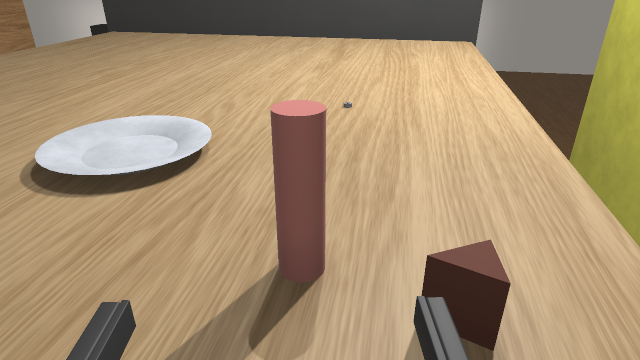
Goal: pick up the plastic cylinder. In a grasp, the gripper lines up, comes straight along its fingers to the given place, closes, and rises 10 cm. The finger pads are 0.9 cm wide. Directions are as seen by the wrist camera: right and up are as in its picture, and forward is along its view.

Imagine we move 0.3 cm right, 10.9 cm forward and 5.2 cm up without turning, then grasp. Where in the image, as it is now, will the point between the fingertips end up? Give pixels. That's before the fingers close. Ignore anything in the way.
(302, 146)

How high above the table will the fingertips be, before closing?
7.7 cm

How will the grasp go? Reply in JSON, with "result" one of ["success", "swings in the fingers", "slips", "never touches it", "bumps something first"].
{"result": "success"}
